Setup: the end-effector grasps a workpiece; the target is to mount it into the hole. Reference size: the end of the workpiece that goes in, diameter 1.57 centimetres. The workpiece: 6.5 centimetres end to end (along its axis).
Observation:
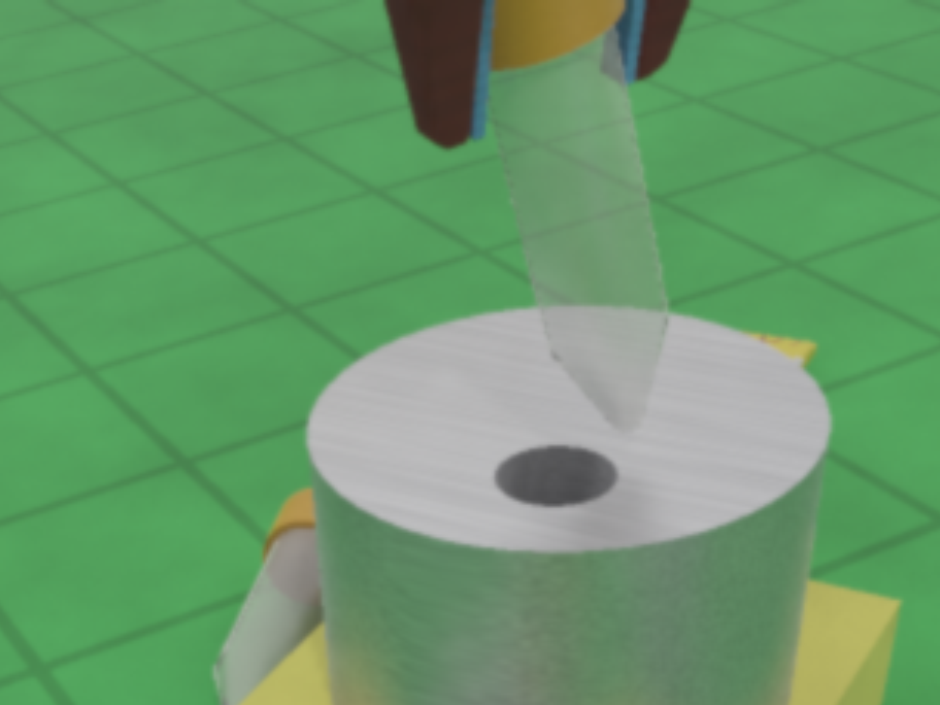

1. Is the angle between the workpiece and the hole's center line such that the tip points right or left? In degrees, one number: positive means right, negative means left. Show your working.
Tip at (628, 423)
50 mm back along its center line: (547, 53)
If it were straight, that would be at (650, 19)
The difference has a component of 101.4 px left
At about 8.82 px/mm, that's 101.4 / 8.82 = 11.5 mm
Its tail end leans asin(11.5 / 50) = 13° that way, so its tip points right
So: 13
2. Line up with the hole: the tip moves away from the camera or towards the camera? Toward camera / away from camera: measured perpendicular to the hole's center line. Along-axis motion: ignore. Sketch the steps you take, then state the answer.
Tip at (628, 423), hole at (555, 475)
Gap along the axis ≈ 4.8 mm
Pushed straight in, it lands at (626, 455)
Its miss has a component of 19.1 px away from the camera
Scale that way ≈ 3.6 px/mm
Offset = 19.1 / 3.6 = 5.3 mm
So: towards
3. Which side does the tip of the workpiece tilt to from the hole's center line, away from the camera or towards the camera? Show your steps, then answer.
If it were straight, the workpiece would be seen about 63° from end-on
It's seen about 58° from end-on
Its tail end leans 63 - 58 = 5° towards the camera, so its tip points away from the camera
So: away
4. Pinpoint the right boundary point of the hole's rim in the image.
(618, 475)
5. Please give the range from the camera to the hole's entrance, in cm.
23.7 cm
